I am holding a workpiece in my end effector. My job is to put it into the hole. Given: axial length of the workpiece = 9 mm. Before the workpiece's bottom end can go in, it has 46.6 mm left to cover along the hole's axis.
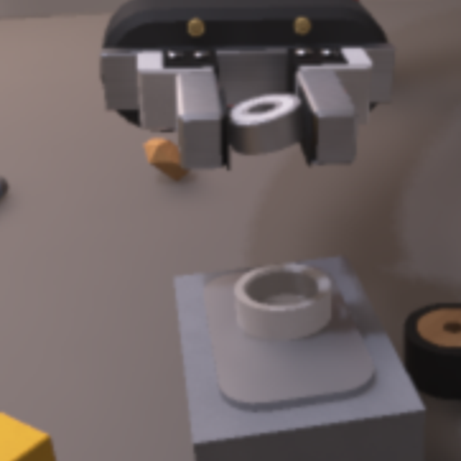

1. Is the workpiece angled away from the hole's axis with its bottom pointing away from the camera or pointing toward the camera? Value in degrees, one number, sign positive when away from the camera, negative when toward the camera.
1

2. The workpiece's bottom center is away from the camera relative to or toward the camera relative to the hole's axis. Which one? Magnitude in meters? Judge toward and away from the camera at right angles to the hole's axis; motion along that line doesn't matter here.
away, 0.0021 m

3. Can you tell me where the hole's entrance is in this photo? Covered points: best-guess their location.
(282,286)

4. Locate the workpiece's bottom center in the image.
(269,139)

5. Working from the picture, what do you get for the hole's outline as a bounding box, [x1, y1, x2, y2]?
[246, 269, 318, 304]

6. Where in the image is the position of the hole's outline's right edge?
(318,283)

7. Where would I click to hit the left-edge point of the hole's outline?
(246,288)

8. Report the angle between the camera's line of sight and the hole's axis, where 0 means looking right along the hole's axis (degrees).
61°

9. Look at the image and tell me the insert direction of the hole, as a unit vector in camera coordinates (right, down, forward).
[0.05, 0.87, 0.49]

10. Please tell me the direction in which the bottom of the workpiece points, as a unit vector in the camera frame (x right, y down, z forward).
[0.20, 0.85, 0.49]

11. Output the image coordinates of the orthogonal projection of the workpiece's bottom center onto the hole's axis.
(273,141)

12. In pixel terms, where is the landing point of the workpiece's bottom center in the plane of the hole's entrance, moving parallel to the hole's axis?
(278,282)
